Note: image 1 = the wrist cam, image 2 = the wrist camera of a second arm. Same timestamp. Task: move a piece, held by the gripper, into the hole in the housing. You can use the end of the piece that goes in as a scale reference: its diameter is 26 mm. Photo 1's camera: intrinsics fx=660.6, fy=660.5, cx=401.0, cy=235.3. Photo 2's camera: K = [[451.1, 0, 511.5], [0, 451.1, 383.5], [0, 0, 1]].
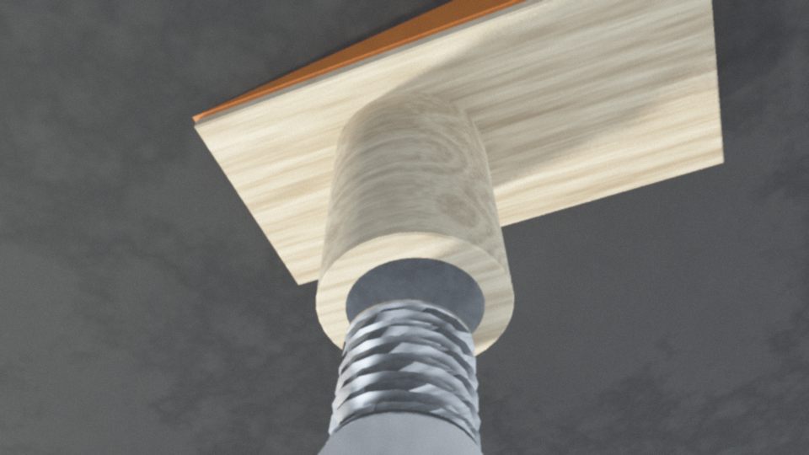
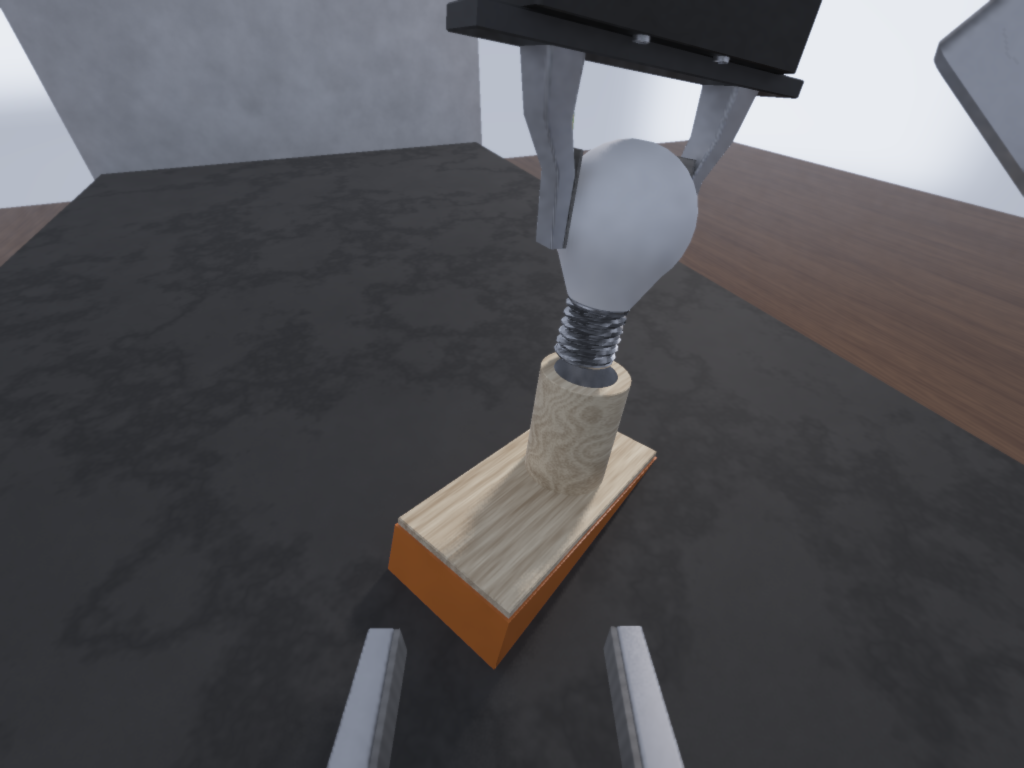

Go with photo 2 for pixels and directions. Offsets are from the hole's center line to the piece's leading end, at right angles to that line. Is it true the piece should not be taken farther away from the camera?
Yes
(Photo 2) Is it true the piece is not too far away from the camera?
No
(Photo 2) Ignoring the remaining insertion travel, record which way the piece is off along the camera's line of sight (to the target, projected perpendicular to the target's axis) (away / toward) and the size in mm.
Away, 4.3 mm
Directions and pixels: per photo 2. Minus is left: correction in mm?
2.4 mm
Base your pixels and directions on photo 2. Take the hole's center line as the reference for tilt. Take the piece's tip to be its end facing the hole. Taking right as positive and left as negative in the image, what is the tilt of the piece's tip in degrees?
-3°
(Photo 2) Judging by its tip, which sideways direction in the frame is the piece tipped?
Left
